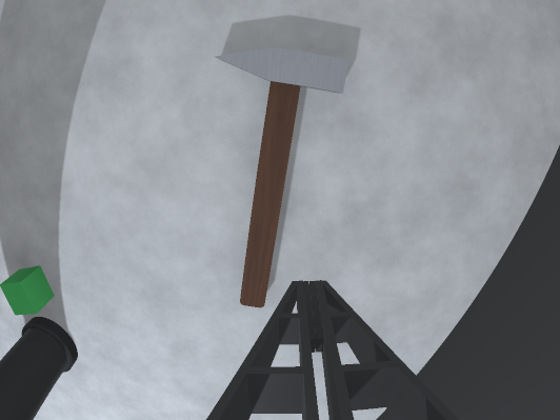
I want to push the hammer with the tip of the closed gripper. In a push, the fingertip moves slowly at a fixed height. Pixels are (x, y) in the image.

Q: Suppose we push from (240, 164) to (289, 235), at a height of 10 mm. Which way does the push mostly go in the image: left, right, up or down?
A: down

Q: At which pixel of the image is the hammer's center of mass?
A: (289, 84)

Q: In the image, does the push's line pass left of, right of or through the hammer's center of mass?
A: Left of it

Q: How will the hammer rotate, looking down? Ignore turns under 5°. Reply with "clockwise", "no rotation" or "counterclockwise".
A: counterclockwise
